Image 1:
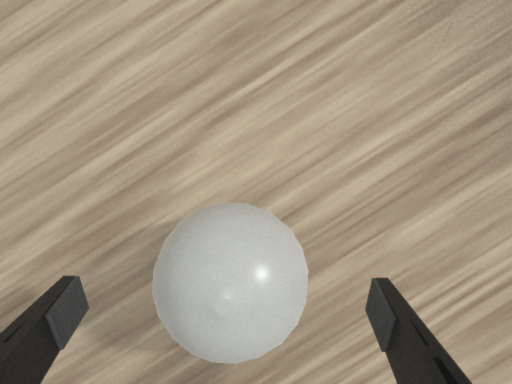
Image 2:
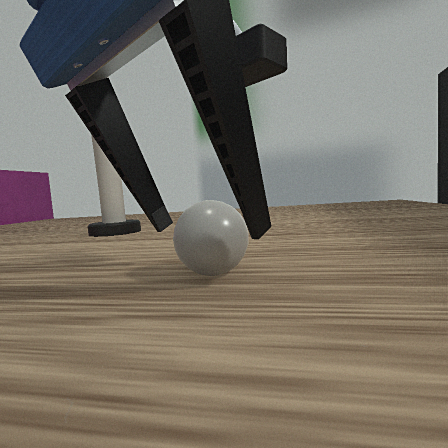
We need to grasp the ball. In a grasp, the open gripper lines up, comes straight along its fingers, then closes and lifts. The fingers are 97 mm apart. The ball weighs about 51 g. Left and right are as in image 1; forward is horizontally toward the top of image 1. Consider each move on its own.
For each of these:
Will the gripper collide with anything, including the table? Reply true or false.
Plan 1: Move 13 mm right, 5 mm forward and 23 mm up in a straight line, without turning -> false
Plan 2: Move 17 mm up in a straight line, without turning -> false
